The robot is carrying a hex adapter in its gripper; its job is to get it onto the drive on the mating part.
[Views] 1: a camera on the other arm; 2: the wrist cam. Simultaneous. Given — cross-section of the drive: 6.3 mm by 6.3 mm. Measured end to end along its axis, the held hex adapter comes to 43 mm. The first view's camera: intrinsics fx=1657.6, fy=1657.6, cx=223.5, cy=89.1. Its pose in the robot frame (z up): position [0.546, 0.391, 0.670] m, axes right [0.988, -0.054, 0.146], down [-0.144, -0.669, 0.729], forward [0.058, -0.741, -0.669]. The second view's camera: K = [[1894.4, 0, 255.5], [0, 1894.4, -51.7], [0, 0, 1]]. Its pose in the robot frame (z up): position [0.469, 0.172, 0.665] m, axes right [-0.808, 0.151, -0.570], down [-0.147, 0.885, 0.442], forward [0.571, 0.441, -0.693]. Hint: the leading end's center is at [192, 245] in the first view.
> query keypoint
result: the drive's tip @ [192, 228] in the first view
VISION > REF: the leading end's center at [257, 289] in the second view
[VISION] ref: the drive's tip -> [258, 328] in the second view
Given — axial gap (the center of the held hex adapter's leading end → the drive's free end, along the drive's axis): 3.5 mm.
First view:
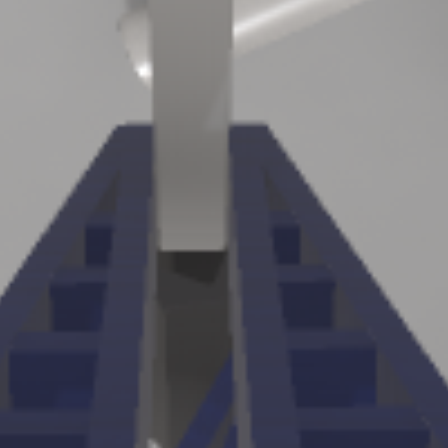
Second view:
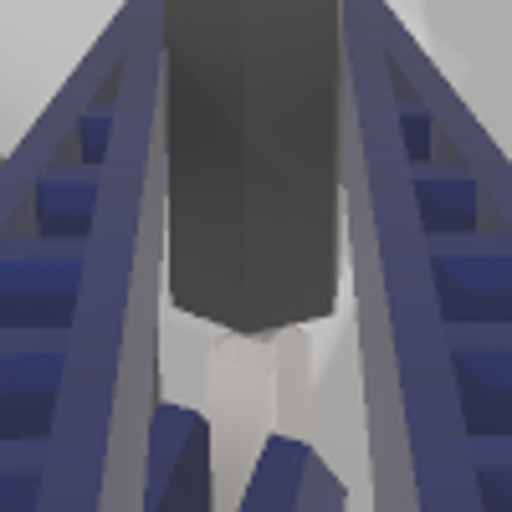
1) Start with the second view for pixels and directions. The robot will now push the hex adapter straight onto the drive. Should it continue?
No. Roll the hex adapter 22° clockwise, as seen from its tail end. Then push it straight on.
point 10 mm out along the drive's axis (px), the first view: [192, 276]
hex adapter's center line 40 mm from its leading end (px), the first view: [192, 395]
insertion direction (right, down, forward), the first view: [0.01, -0.55, -0.83]
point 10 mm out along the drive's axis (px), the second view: [255, 216]
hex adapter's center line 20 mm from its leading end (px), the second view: [256, 54]
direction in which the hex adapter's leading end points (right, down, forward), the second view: [0.00, 0.95, 0.32]
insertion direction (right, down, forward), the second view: [0.02, 0.94, 0.35]
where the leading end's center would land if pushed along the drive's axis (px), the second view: [258, 328]
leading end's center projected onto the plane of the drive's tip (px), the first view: [192, 228]
